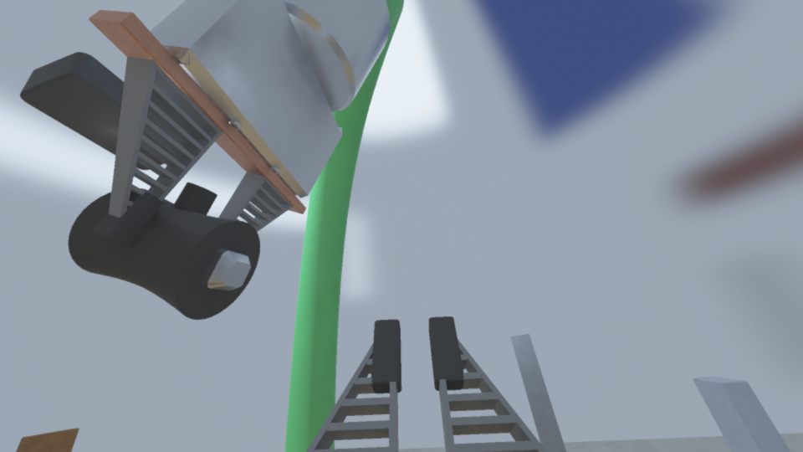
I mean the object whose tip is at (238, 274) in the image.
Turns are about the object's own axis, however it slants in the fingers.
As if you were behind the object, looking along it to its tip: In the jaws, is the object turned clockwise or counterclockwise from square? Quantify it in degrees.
8° clockwise

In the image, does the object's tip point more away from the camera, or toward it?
toward
